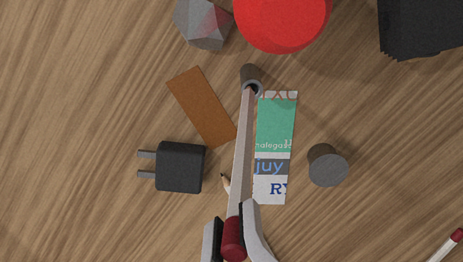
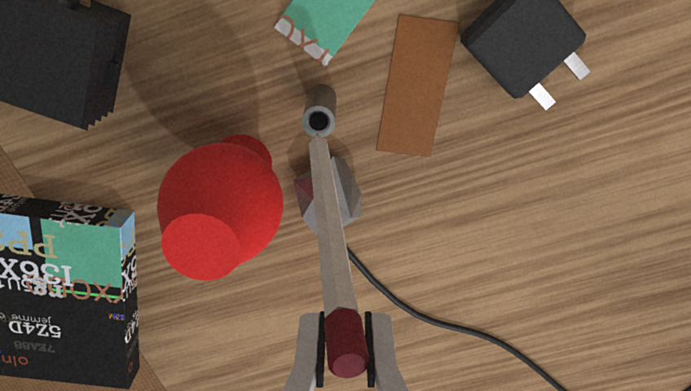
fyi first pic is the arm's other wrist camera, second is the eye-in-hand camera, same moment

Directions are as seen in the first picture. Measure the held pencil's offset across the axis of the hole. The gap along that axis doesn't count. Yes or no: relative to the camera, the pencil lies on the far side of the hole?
No

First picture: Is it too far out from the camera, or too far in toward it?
Too far in toward the camera, 5 mm.

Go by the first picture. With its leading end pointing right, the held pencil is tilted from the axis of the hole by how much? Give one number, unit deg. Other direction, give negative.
+5

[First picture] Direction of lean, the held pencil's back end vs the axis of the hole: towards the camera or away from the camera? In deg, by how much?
2 degrees away

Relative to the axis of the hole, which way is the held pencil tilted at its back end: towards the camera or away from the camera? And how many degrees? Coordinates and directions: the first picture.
2 degrees away
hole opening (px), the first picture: (252, 90)
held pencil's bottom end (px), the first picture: (249, 85)
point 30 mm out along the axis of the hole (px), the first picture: (254, 106)
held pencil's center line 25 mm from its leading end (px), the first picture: (247, 100)
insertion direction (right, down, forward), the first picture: [0.00, -0.45, 0.89]
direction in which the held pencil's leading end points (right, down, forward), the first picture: [0.08, -0.50, 0.86]
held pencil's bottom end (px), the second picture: (317, 134)
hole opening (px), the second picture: (318, 122)
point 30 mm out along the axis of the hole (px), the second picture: (315, 143)
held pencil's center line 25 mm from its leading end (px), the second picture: (319, 154)
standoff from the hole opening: 4 mm
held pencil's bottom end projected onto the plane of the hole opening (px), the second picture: (317, 132)
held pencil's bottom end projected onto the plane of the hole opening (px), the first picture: (248, 84)
